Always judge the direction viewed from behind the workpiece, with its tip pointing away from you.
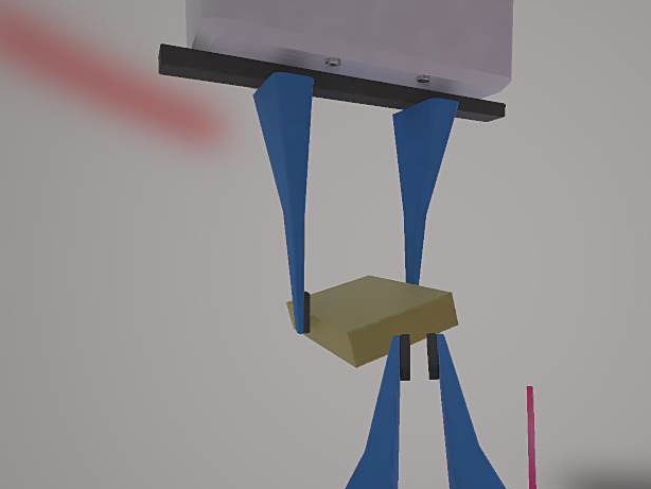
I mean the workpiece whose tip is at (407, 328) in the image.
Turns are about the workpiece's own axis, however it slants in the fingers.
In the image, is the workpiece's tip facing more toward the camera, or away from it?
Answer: Toward
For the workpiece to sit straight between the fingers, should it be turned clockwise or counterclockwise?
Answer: Counterclockwise
